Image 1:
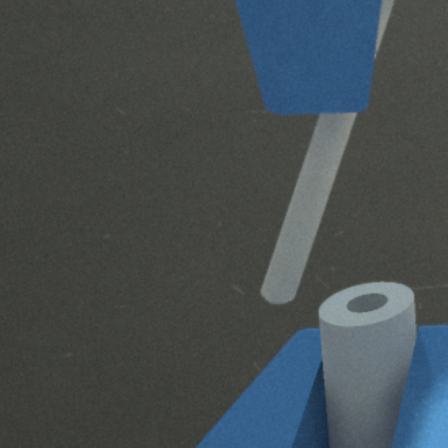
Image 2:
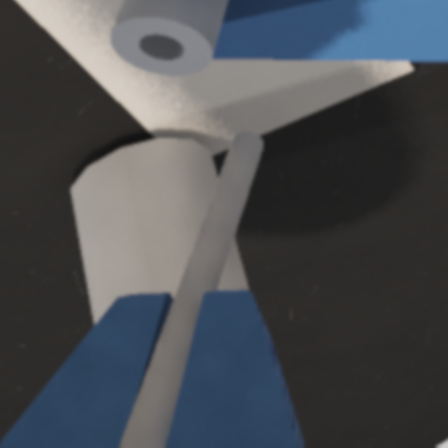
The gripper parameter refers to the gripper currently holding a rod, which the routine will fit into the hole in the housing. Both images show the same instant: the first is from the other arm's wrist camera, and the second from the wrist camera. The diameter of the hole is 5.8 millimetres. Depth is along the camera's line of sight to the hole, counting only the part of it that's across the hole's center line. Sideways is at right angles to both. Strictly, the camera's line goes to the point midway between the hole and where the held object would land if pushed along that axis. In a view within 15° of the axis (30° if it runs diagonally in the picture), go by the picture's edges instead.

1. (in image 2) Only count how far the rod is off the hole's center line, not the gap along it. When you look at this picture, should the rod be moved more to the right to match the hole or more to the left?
left
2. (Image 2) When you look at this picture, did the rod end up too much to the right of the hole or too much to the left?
right
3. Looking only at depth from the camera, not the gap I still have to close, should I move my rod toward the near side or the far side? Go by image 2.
Toward the near side.
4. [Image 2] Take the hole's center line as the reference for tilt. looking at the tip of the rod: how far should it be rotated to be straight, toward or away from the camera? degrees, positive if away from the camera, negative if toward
-20°
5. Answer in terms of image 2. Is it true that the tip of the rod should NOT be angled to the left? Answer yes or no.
no
